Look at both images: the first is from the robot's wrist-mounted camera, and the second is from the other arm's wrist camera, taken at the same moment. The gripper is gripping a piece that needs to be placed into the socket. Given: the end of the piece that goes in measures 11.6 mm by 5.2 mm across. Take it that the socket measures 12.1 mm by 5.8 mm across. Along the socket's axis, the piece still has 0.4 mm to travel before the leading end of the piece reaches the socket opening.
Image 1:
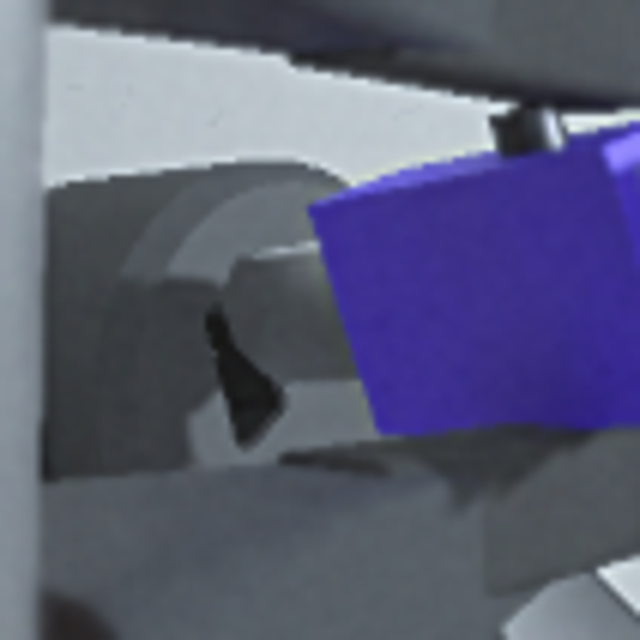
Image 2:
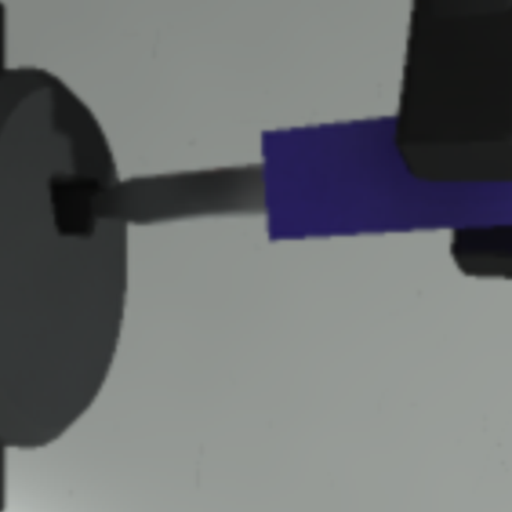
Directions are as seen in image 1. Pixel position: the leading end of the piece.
(238,317)

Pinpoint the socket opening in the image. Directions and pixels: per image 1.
(249,371)

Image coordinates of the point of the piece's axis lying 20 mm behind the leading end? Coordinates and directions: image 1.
(391,298)

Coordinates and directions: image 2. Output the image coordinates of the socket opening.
(75,206)

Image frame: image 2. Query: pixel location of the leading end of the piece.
(97,206)

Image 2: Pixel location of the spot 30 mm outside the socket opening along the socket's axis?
(371,195)

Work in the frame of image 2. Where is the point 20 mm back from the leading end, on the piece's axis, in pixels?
(280,189)

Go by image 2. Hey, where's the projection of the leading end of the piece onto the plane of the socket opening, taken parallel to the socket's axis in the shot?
(94,206)

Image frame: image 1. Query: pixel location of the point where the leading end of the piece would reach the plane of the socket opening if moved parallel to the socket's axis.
(234,317)

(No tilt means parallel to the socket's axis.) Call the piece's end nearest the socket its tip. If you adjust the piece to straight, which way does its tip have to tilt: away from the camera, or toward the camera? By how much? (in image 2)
Away from the camera, 5 degrees

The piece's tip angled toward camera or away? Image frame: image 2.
toward

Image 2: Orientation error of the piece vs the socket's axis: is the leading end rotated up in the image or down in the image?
Down

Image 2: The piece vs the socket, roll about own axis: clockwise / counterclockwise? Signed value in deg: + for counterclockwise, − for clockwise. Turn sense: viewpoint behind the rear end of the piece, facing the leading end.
2

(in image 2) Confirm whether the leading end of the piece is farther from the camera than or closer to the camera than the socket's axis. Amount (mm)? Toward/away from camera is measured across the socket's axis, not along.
4.9 mm farther

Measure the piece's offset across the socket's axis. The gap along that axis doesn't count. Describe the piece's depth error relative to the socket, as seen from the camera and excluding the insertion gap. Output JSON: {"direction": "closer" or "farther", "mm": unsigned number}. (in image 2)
{"direction": "farther", "mm": 4.9}
